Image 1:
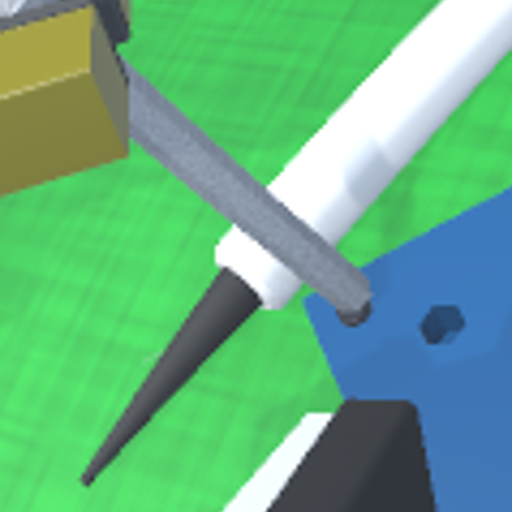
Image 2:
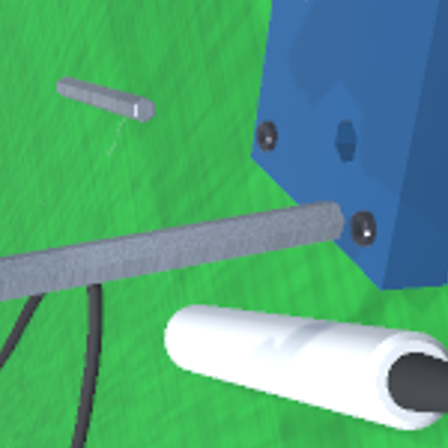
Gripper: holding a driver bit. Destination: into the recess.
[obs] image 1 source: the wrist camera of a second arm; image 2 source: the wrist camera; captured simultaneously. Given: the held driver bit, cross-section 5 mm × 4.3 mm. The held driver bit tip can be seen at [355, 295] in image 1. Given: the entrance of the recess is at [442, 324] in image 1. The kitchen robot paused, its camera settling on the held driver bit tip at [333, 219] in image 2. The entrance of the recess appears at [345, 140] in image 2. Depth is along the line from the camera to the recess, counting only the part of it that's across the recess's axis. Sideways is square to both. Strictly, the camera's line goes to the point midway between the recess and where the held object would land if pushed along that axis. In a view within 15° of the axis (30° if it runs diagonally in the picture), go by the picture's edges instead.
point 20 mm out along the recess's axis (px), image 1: [387, 228]
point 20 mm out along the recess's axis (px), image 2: [189, 150]
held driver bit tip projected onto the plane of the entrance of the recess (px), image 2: [364, 217]
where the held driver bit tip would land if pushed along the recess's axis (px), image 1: [366, 312]
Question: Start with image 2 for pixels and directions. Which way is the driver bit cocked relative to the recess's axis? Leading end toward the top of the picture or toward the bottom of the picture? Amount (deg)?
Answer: 5° up
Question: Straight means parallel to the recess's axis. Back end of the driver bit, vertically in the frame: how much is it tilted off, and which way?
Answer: 5°, down
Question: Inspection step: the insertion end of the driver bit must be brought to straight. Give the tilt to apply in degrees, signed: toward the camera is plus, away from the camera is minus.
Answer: 10°
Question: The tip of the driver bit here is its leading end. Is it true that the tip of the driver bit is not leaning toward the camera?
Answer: Yes
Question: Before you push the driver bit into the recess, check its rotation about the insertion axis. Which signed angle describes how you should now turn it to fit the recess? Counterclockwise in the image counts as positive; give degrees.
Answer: +12°
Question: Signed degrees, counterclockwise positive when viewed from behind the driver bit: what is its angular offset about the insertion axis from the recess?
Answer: -12
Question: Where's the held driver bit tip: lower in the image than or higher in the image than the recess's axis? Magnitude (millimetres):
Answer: 9.4 mm lower
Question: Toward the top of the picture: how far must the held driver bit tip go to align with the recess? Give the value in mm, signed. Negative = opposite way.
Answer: 9.4
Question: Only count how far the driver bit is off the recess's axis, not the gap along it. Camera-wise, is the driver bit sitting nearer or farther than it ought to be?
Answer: nearer
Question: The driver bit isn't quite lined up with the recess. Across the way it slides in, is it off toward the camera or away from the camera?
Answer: toward
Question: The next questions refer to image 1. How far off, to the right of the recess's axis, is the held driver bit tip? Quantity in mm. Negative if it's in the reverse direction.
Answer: -6.8
